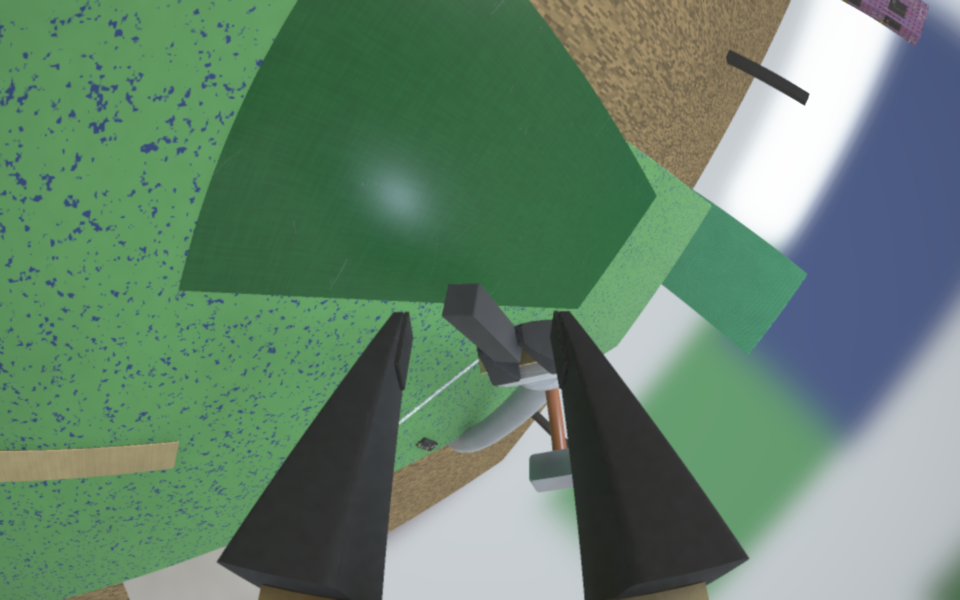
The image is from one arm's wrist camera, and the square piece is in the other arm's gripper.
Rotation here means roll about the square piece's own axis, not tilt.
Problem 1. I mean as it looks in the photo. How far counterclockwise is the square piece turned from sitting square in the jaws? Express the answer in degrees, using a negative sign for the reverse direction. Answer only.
-16
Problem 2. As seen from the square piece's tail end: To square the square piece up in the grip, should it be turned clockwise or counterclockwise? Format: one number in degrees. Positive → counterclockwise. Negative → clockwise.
-16
